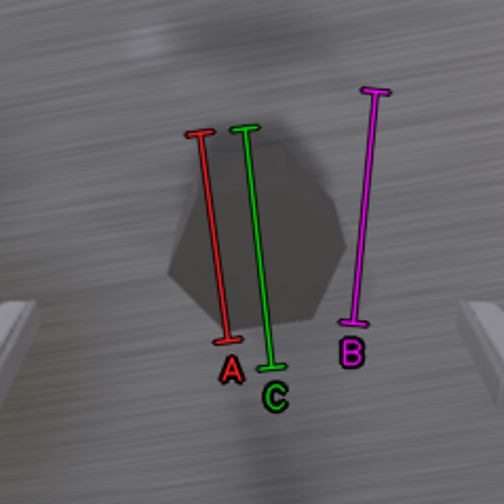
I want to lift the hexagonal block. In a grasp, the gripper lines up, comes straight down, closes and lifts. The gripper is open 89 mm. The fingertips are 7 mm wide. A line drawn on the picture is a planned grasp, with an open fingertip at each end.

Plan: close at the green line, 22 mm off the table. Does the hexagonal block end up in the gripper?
Yes
